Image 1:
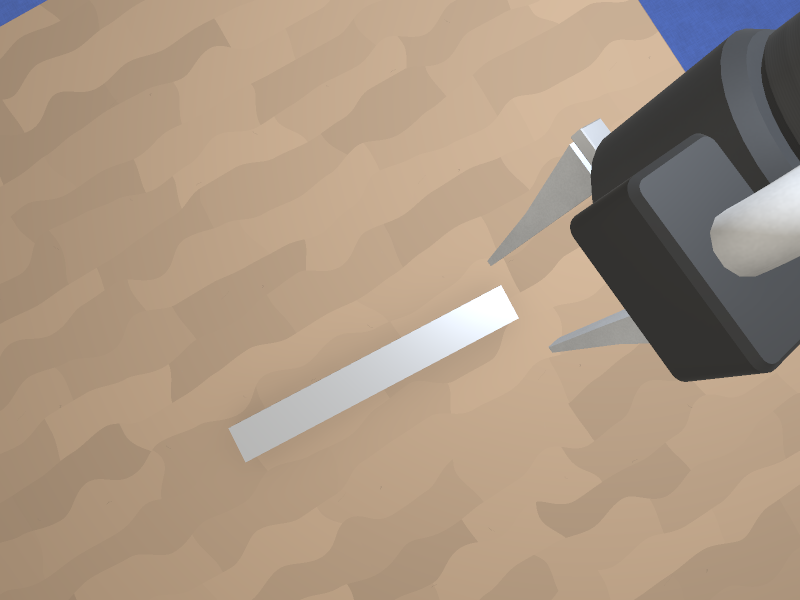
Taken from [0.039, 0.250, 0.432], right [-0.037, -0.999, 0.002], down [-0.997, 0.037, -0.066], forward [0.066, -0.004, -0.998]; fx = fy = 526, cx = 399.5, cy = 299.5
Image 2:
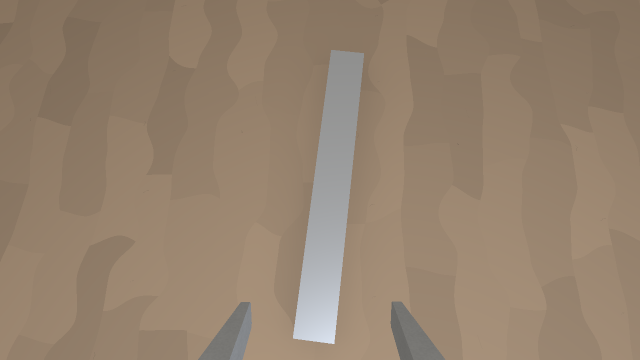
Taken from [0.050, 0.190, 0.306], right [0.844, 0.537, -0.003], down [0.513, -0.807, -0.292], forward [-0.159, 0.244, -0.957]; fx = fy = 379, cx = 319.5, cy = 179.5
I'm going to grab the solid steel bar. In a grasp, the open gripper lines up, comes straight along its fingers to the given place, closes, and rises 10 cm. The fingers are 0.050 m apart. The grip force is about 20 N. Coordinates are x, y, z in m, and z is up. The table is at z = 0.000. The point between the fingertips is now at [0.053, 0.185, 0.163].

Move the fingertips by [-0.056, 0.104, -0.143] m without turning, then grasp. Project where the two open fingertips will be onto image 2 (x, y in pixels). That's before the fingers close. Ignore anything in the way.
[300, 151] and [362, 151]

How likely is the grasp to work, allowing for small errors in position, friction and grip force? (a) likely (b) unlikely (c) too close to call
b
